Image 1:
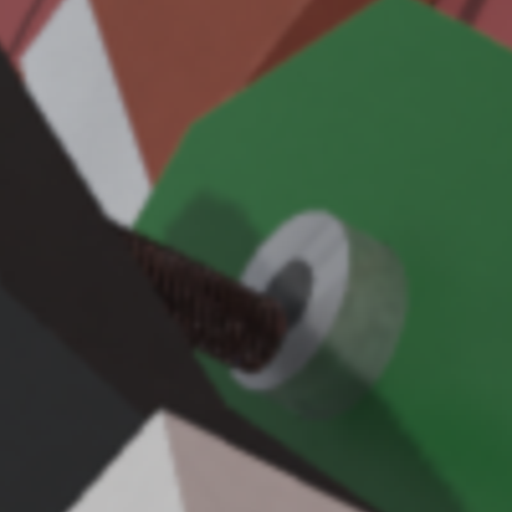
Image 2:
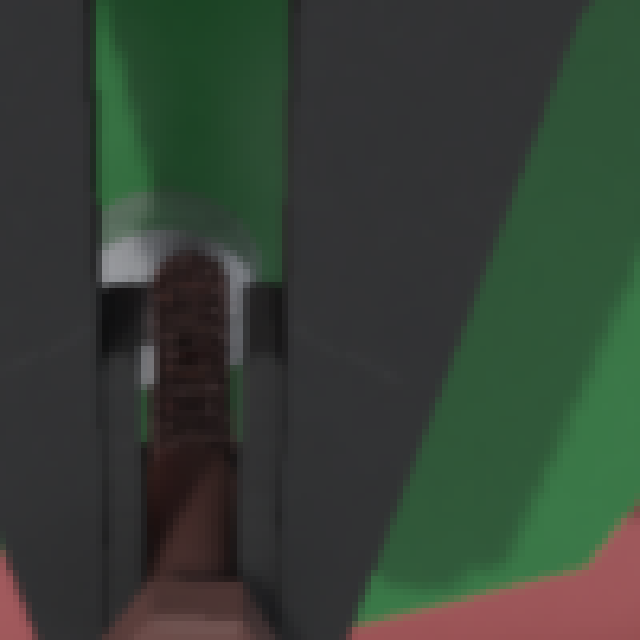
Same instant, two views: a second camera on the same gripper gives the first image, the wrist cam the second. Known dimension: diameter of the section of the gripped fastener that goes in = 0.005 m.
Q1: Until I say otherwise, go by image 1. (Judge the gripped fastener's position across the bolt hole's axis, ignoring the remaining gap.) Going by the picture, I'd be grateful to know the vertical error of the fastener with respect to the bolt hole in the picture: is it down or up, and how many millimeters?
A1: Down, 2.8 mm
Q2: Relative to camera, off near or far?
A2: Near
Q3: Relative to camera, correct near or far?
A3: Far
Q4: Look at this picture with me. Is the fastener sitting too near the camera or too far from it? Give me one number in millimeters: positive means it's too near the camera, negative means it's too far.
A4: +1.9 mm
